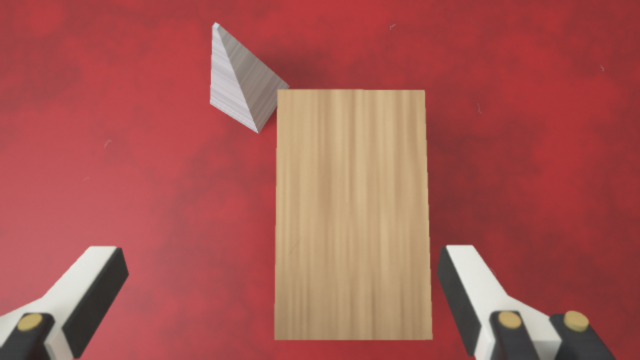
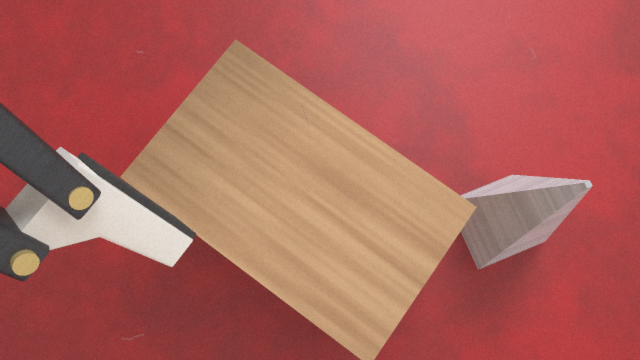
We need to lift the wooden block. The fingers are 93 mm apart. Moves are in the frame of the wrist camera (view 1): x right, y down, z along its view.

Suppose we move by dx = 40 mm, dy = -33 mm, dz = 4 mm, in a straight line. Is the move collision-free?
Yes
